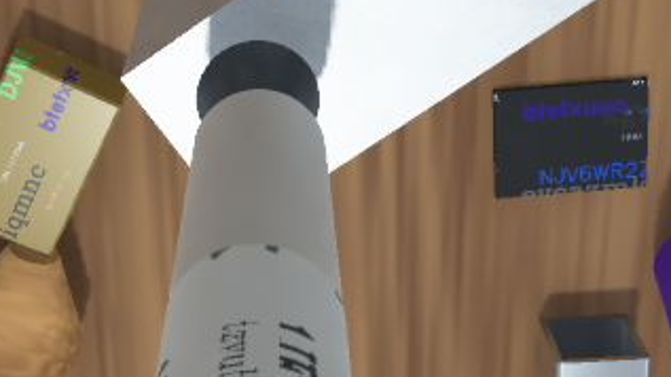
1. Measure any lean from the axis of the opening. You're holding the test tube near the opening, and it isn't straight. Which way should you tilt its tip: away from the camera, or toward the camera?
toward
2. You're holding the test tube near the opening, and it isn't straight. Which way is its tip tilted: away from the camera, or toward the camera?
away
